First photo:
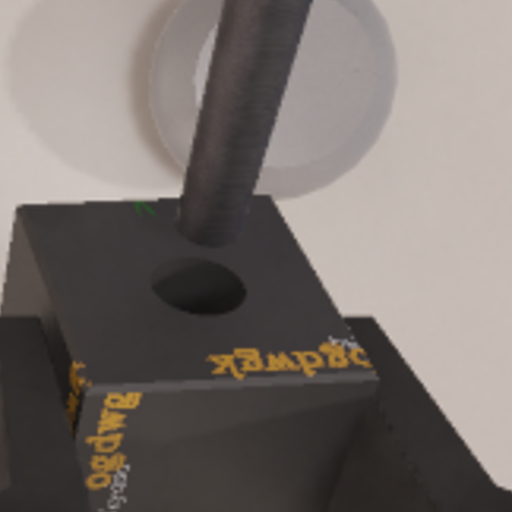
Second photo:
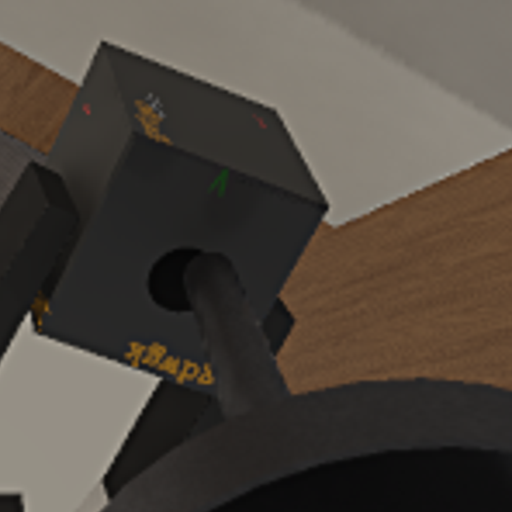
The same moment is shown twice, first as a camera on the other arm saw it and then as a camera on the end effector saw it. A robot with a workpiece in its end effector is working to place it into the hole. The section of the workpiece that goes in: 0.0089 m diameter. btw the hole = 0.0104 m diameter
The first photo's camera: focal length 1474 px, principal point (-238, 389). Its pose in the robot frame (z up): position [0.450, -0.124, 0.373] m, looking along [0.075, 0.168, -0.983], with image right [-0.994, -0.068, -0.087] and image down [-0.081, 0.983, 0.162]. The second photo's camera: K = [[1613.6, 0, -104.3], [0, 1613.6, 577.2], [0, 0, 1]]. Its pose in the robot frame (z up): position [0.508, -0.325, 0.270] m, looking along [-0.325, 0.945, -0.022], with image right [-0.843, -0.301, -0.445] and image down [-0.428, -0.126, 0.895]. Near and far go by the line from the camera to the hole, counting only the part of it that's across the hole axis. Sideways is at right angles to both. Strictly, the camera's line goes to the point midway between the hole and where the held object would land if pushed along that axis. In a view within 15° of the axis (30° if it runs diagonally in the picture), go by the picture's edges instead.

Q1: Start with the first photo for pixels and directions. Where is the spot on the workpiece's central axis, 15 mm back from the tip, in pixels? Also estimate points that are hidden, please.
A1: (238, 110)
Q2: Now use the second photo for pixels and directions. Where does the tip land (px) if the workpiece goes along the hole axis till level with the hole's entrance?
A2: (203, 259)
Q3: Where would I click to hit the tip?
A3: (209, 275)
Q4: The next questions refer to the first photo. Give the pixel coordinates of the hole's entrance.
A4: (197, 285)
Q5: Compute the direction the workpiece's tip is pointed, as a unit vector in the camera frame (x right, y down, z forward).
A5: [-0.01, 0.74, 0.68]
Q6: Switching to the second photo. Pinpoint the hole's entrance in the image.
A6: (183, 280)
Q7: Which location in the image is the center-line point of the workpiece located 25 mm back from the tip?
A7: (240, 361)
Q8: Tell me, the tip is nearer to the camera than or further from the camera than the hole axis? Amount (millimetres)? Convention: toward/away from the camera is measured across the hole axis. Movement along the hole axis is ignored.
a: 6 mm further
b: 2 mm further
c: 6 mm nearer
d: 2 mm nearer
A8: d
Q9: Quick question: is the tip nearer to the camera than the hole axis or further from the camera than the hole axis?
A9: nearer
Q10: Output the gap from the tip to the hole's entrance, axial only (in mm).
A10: 5
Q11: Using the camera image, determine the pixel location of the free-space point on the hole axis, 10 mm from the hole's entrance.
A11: (194, 311)
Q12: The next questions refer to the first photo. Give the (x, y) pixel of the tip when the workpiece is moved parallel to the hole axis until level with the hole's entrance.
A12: (198, 264)
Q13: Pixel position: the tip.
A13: (207, 228)
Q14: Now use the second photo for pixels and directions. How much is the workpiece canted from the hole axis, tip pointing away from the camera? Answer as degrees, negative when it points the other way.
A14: 0.0
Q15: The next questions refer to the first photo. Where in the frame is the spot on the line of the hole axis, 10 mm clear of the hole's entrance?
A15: (217, 211)
